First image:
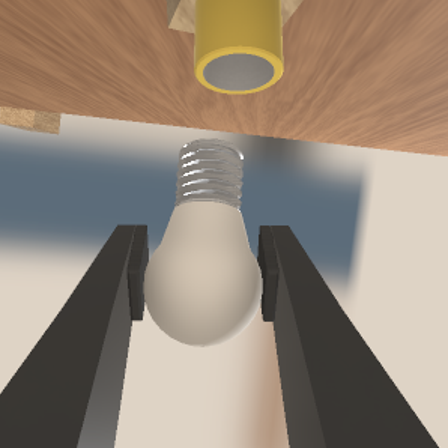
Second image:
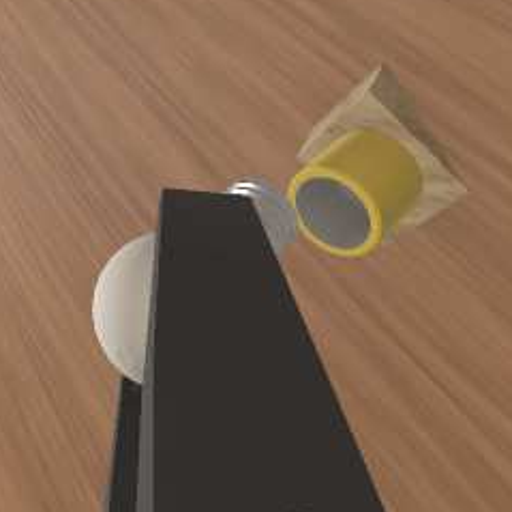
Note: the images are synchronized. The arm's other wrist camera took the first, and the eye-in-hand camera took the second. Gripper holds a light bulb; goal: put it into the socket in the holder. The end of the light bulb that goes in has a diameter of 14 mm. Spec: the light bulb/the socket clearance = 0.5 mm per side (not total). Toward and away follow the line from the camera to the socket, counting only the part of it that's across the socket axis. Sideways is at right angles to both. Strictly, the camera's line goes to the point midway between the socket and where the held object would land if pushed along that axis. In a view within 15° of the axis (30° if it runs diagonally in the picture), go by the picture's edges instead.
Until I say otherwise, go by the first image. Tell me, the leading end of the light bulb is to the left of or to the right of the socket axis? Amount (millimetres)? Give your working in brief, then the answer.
Leading end at [211, 153], socket at [238, 73]
Gap along the axis ≈ 15.3 mm
Pushed straight in, it lands at [211, 89]
Its miss has a component of 27.2 px to the left
Scale that way ≈ 4.67 px/mm
Offset = 27.2 / 4.67 = 5.8 mm
Answer: left, 5.8 mm
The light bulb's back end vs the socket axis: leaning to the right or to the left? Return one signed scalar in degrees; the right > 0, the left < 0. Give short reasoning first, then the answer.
Leading end at [211, 153]
30 mm back along its center line: [202, 291]
If it were straight, that would be at [210, 295]
The difference has a component of 7.7 px to the left
At about 5.12 px/mm, that's 7.7 / 5.12 = 1.5 mm
Its back end leans asin(1.5 / 30) = 3° that way, so its leading end points to the right
Answer: -3
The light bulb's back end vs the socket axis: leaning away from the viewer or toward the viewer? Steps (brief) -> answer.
If it were straight, the light bulb would be seen about 68° from end-on
It's seen about 62° from end-on
Its back end leans 68 - 62 = 6° toward the viewer, so its leading end points away from the viewer
Answer: toward
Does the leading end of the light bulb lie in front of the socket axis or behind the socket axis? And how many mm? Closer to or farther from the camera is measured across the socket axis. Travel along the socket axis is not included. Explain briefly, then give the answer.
The first image: leading end at [211, 153], socket at [238, 73]
The second image: leading end at [262, 212], socket at [331, 213]
Let g be the gap along the axis, d the offset away from the first image's camera, and s the offset to the right in the first image
s ≈ -5.8 mm
In the first image it looks 16.3 mm out along the axis: 0.86 g + 0.51 d + 0.01 s = 16.3
In the second image it looks -7.8 mm across the axis (down is positive): -0.96 d + 0.29 s = -7.8
Solving: g = 15.2 mm, d = 6.4 mm
Answer: behind, 6.4 mm
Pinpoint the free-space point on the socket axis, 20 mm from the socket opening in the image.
[239, 163]
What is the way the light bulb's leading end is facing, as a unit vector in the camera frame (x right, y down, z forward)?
[0.05, -0.93, 0.37]
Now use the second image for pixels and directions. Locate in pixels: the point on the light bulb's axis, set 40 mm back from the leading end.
[126, 357]
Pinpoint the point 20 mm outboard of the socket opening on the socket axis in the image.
[269, 270]
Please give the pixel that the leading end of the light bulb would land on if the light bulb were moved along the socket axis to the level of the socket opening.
[310, 171]
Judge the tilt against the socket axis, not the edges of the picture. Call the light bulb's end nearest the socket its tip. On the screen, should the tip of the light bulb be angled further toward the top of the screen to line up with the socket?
No
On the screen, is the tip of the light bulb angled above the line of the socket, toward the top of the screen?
Yes
